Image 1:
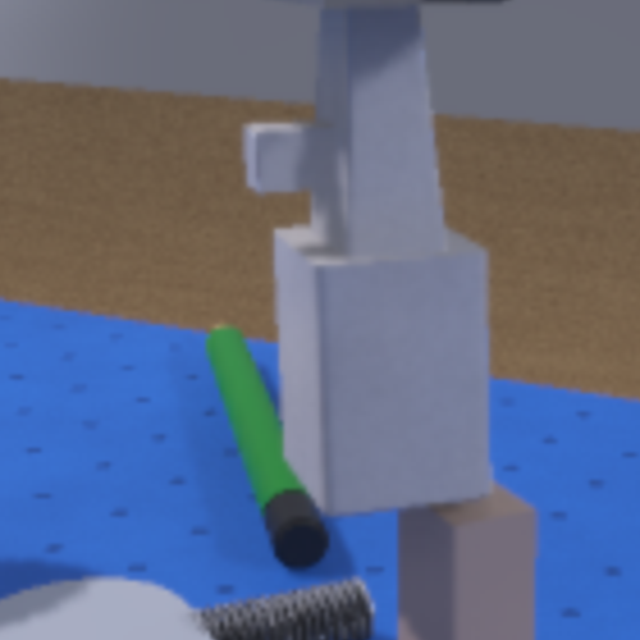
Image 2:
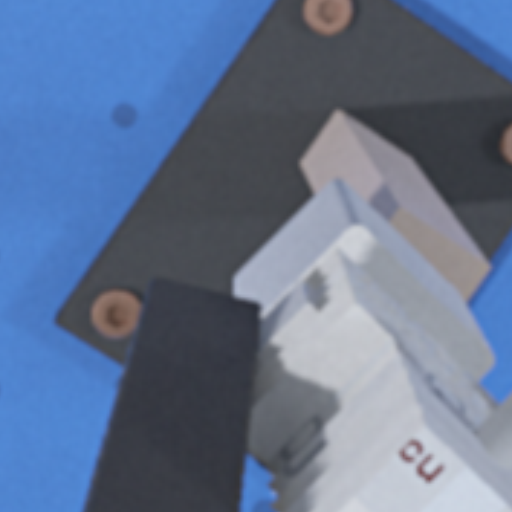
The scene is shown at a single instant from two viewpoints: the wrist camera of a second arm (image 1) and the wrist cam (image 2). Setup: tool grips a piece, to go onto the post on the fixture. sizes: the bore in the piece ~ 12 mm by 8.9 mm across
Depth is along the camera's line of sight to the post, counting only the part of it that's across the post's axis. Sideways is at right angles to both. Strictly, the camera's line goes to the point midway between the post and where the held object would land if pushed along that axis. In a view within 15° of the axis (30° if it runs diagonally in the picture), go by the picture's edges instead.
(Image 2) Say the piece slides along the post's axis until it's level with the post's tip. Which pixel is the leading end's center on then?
(346, 287)

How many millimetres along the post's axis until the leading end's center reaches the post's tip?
1.0 mm

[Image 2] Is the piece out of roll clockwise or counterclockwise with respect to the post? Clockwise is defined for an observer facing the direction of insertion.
clockwise

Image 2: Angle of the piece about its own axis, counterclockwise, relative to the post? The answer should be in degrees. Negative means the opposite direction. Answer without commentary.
-10.3

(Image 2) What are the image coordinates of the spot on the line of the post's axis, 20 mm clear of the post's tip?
(457, 328)

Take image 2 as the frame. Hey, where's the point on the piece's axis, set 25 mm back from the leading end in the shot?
(372, 361)

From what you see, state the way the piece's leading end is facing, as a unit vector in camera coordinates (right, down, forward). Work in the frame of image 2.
[-0.11, -0.08, 0.99]

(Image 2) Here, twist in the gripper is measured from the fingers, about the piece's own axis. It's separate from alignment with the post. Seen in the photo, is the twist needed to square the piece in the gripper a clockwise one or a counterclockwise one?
It's a counterclockwise twist.

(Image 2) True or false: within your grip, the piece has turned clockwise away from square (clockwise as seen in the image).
True

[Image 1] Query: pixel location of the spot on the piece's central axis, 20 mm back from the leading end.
(376, 259)

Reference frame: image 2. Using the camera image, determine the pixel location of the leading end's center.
(348, 290)

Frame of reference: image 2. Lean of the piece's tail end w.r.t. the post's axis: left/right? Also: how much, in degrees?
1.3° left

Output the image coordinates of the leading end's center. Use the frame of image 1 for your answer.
(383, 476)

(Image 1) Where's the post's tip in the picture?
(465, 496)

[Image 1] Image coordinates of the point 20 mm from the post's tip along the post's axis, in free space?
(466, 278)

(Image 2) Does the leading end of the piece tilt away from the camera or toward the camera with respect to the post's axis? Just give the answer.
away

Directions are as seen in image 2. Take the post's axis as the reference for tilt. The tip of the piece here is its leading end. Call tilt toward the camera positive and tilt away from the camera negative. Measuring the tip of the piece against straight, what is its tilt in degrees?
-2.3°

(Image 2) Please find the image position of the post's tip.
(422, 270)

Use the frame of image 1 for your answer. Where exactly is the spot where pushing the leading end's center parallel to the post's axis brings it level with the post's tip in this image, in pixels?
(383, 487)

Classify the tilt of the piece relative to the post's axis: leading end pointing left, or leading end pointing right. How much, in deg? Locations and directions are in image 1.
1.3° right
